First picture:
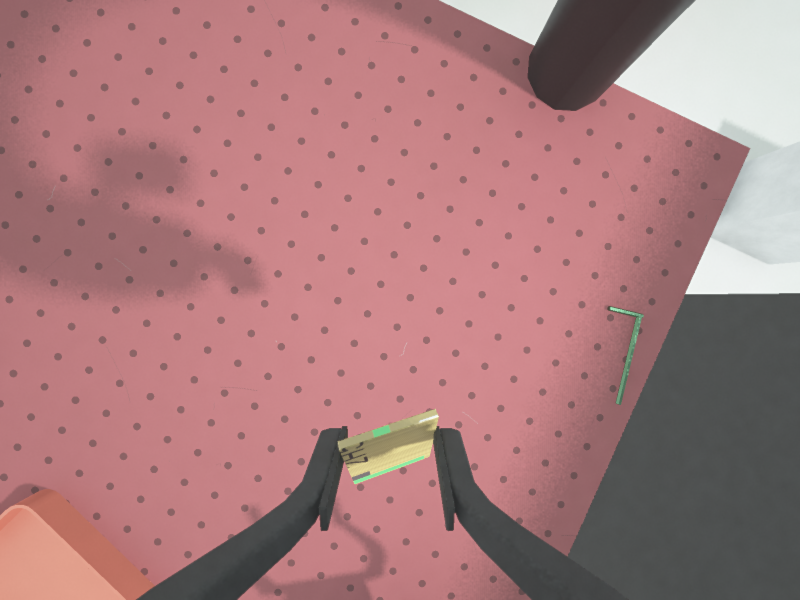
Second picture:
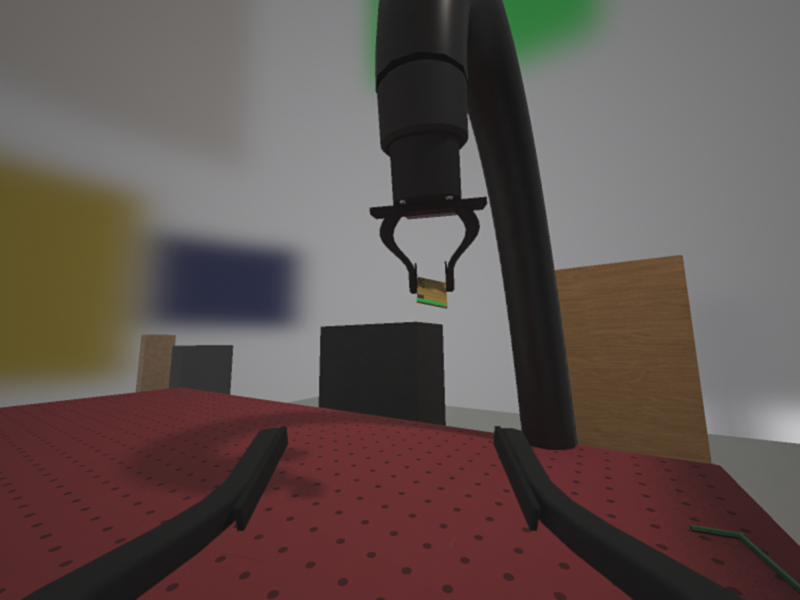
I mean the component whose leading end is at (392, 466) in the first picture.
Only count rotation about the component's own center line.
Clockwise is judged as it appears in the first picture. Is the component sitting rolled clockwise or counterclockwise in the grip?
Counterclockwise

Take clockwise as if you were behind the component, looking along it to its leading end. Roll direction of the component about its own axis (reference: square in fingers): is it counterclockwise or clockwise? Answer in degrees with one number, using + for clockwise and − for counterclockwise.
-18

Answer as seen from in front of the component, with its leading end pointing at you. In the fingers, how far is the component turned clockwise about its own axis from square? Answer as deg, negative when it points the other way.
18

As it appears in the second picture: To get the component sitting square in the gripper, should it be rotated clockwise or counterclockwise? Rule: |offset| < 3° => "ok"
Counterclockwise
